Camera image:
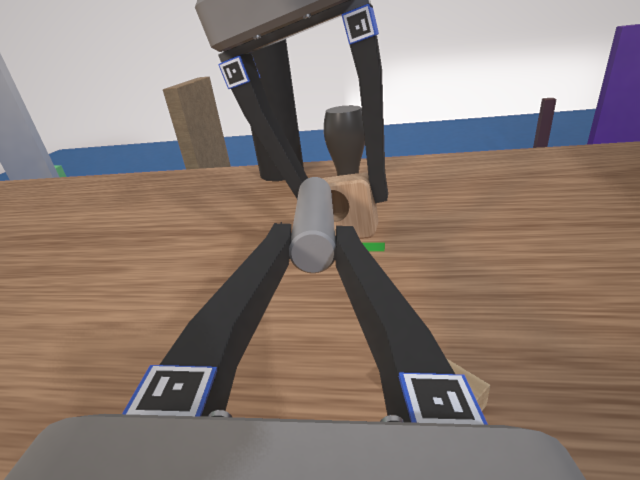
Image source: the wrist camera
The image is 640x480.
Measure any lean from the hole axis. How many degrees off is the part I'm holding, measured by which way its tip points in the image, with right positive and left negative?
-14°
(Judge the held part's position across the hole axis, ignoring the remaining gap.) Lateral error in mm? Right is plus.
-11.4 mm
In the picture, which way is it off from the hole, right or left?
left
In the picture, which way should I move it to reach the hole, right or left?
right
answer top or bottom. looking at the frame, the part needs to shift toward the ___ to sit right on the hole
bottom
